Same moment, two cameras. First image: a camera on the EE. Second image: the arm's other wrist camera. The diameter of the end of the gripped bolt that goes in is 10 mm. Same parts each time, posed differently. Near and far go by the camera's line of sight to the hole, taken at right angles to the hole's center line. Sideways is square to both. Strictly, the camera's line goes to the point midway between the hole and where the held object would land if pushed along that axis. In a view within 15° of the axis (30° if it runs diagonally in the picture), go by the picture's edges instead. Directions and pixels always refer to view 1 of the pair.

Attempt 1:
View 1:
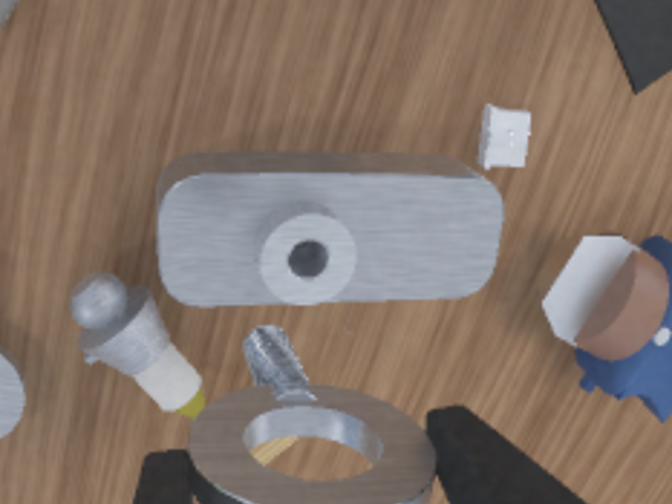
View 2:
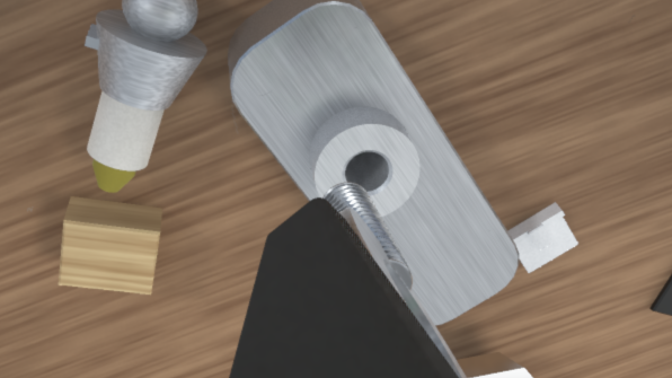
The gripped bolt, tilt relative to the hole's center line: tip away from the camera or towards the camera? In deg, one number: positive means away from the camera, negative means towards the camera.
4

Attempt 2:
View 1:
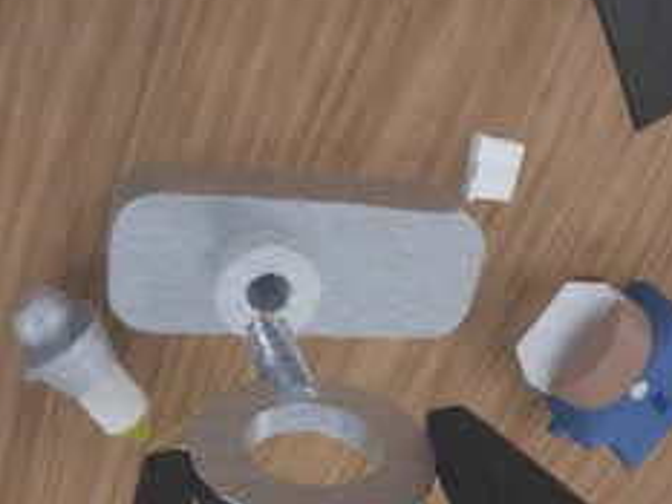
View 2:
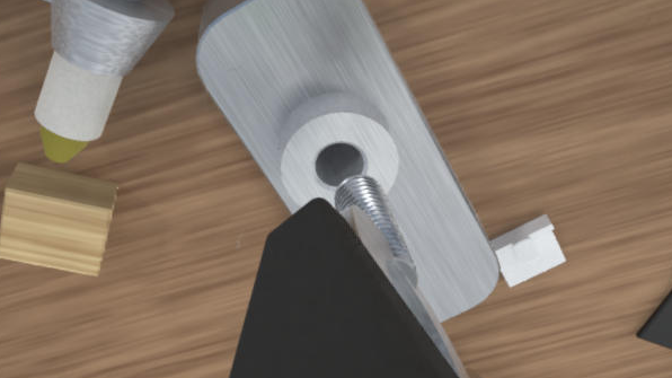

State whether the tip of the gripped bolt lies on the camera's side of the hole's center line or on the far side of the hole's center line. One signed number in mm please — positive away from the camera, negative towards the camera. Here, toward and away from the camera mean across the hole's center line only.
-6

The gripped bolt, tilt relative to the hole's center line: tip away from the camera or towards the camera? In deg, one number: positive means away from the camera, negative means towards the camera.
3

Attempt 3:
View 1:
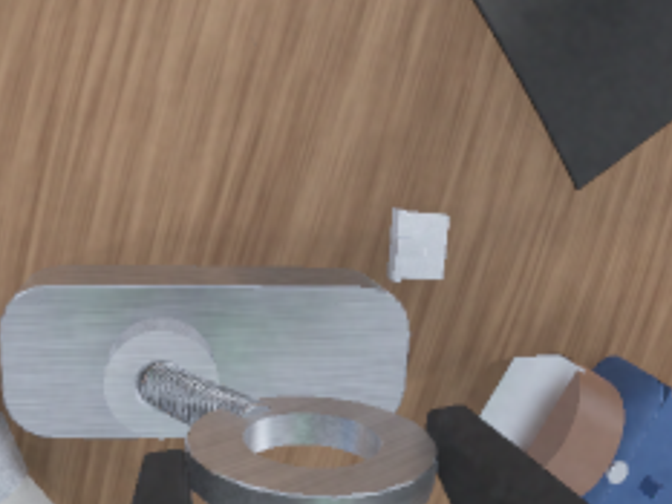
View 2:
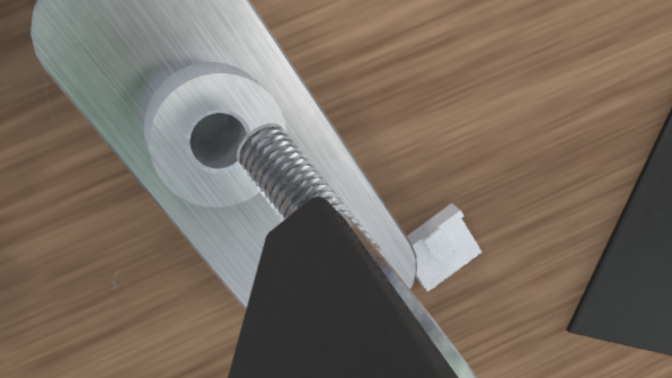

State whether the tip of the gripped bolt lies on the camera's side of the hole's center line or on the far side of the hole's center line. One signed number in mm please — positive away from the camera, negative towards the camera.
-6

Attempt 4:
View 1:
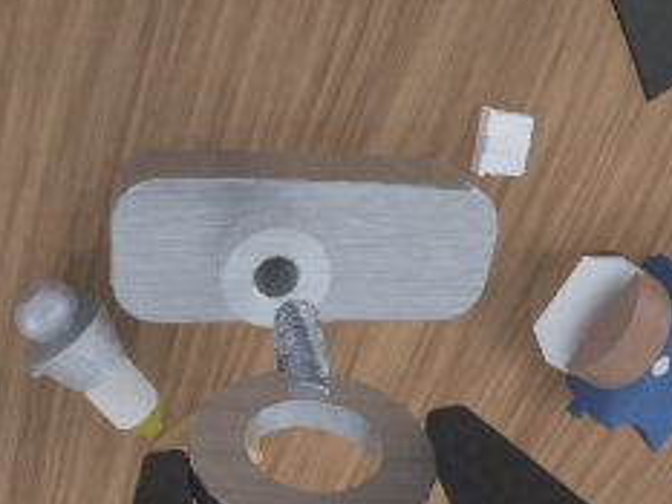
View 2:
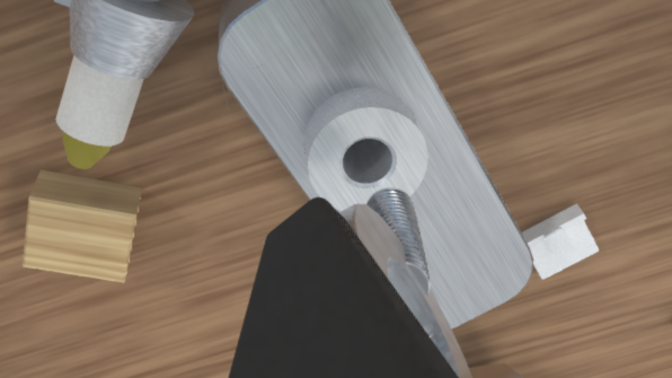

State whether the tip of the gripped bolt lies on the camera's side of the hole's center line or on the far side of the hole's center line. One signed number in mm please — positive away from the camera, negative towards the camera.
-1

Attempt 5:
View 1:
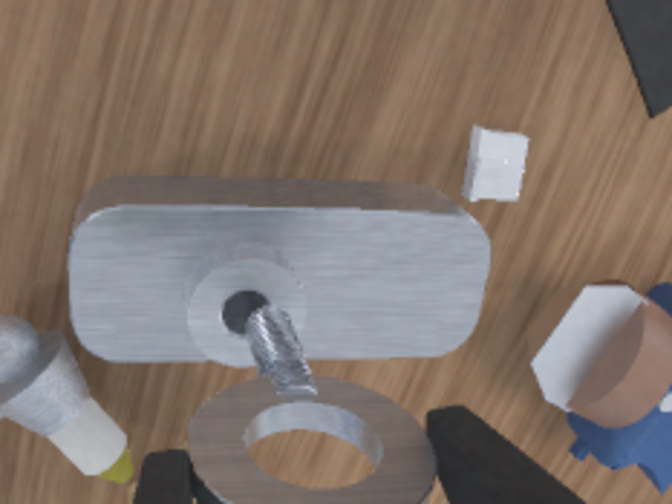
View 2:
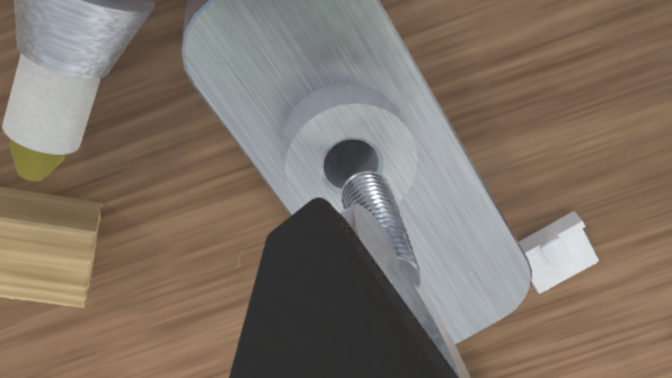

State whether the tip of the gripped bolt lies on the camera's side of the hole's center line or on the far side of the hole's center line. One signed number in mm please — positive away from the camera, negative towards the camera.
1

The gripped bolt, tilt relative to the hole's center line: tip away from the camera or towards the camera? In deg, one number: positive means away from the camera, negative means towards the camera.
-2

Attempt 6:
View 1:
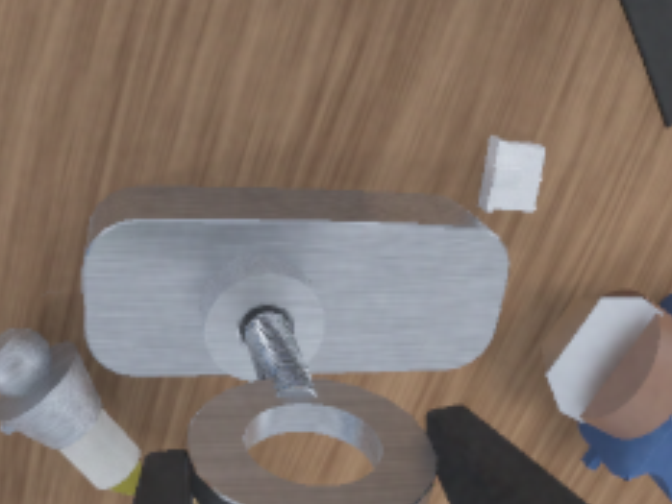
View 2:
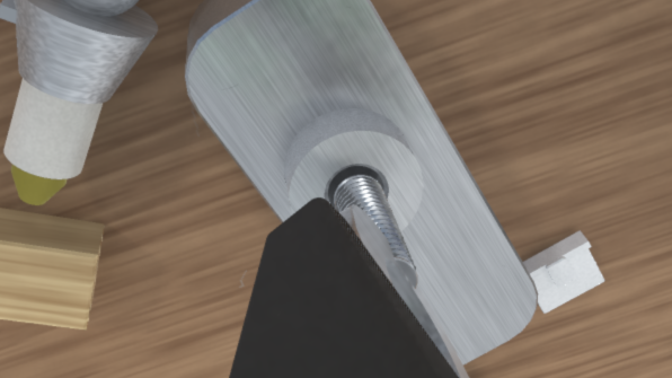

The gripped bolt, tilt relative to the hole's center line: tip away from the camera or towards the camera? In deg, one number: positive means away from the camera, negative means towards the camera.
0
